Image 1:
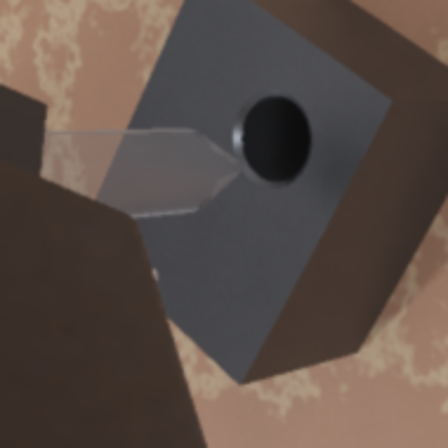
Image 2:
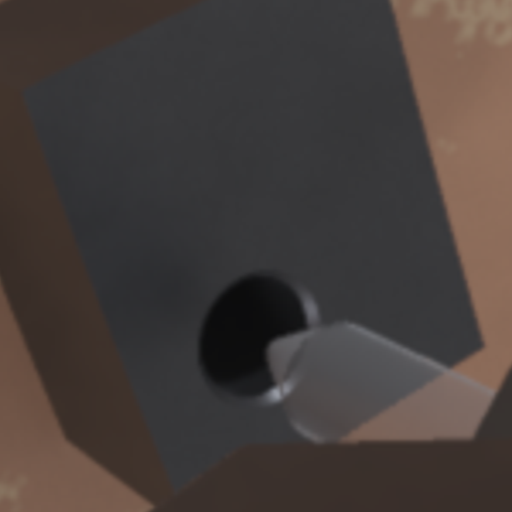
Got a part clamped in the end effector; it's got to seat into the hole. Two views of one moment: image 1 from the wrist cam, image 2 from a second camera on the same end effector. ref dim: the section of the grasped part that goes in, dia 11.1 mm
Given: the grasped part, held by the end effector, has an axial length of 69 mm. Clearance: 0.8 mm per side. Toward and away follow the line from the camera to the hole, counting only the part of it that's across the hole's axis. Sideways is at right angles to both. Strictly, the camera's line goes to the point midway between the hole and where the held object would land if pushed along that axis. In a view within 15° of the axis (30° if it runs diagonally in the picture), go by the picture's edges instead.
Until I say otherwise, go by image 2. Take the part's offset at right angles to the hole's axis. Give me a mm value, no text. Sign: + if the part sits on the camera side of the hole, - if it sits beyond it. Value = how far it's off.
3.7

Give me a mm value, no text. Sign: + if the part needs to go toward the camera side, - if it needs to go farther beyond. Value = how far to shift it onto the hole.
-3.7

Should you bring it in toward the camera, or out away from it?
Out away from it
